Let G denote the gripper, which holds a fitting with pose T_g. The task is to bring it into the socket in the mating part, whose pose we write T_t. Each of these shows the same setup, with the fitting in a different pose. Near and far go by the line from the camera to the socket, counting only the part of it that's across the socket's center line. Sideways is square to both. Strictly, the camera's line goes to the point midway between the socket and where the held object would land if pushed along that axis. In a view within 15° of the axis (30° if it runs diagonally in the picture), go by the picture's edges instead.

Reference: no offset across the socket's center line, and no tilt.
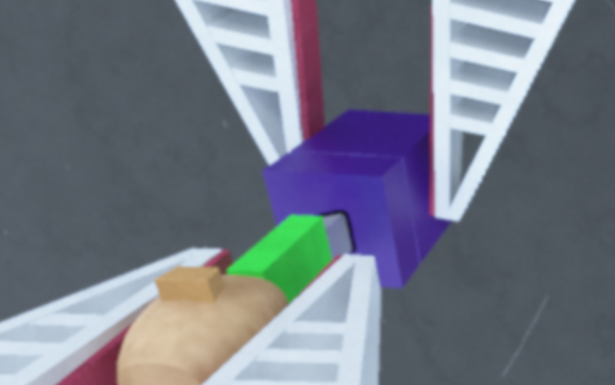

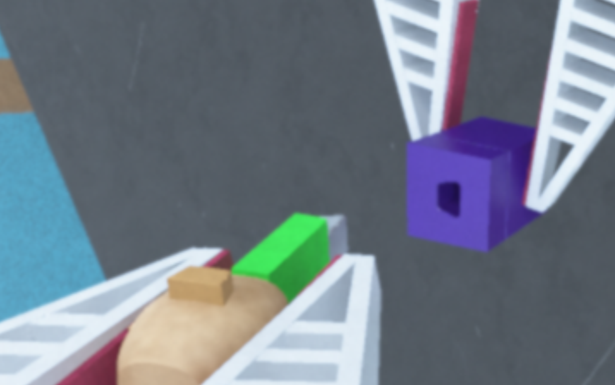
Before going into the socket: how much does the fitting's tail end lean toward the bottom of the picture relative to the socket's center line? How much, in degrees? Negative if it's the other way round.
+12
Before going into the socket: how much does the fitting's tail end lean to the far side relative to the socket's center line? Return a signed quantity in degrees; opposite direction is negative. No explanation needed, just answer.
-6
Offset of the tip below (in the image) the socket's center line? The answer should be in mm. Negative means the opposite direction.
-2.7
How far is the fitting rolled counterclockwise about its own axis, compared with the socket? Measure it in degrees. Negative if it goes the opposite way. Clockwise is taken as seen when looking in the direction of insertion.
-3
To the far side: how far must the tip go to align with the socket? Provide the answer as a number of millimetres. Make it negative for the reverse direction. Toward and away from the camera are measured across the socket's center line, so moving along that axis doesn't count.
+3.0
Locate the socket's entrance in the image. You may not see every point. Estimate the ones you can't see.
(448, 198)
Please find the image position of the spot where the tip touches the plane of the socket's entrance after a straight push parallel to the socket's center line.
(454, 176)

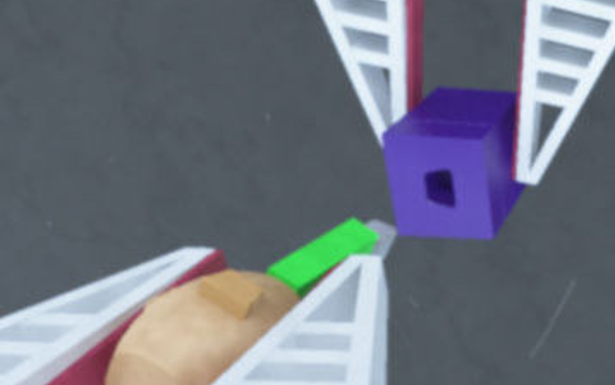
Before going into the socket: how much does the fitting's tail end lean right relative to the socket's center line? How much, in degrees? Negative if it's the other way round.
-10
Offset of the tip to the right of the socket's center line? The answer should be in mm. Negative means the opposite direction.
-1.5
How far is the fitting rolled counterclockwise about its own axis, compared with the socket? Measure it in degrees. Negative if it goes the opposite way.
-31
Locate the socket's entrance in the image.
(439, 188)
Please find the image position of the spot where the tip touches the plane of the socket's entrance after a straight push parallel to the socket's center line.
(427, 185)

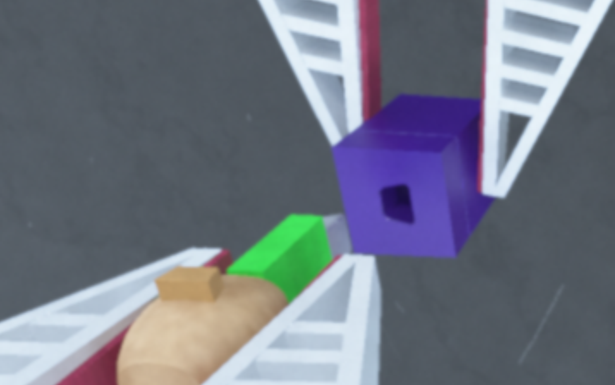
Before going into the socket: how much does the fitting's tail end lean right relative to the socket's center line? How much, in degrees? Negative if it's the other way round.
0
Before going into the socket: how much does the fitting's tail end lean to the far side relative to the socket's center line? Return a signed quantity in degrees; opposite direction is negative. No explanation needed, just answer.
0
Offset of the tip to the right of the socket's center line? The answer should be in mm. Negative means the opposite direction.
-2.9
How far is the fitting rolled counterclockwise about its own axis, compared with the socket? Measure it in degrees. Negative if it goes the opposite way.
0
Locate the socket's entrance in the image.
(396, 204)
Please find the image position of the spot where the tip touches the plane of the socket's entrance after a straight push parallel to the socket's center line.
(365, 202)

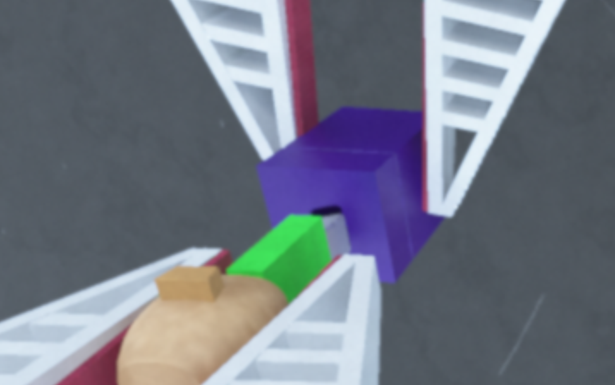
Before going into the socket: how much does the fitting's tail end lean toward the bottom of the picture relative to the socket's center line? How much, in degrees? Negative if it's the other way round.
0
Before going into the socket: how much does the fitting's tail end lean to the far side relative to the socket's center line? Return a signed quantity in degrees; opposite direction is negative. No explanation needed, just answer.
0
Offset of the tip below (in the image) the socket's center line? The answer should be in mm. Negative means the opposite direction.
+0.9
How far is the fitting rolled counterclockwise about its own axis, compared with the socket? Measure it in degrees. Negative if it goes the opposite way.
0
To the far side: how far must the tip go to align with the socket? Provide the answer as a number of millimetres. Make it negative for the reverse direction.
+1.0
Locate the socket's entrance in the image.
(328, 226)
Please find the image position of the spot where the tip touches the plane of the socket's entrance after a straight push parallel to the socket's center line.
(339, 226)

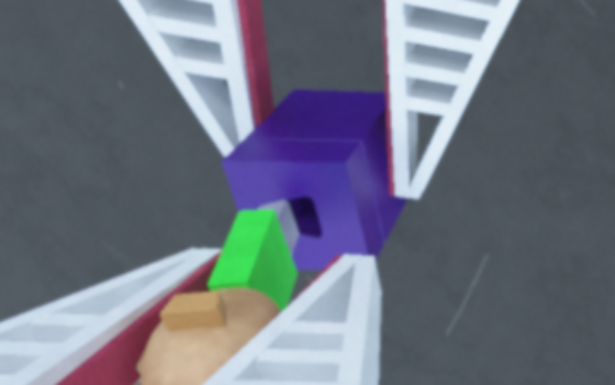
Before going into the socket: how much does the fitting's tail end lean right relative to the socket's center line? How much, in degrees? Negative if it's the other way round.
+9
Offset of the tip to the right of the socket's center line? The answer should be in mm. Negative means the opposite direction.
-1.9
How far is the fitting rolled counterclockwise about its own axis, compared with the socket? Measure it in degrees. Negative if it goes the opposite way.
0
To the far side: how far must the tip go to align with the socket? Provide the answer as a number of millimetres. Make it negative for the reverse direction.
+0.6
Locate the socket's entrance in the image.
(300, 217)
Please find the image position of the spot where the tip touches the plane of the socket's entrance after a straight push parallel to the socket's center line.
(287, 206)

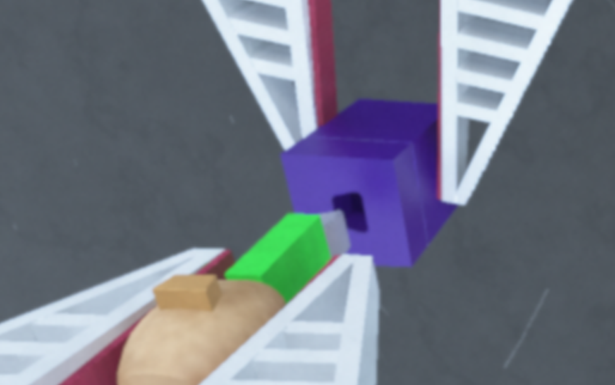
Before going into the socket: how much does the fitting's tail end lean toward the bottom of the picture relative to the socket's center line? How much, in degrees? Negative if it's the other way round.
+2
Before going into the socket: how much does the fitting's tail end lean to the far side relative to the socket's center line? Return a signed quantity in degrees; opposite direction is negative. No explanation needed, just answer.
+2
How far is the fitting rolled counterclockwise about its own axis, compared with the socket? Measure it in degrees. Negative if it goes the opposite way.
0
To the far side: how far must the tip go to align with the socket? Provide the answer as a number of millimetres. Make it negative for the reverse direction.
+1.4
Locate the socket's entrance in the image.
(348, 212)
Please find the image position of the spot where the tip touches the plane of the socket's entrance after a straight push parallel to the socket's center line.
(355, 206)

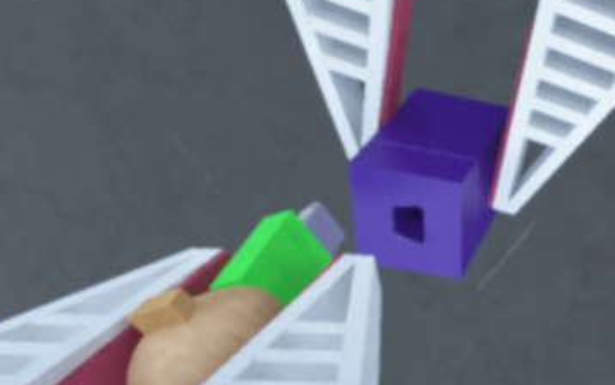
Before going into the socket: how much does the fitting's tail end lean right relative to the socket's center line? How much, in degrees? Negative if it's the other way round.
+4
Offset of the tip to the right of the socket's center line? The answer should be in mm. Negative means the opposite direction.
-8.0
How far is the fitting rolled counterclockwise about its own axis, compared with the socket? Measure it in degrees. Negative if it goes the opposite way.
+30
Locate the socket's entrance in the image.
(407, 223)
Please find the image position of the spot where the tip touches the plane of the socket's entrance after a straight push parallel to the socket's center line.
(340, 199)
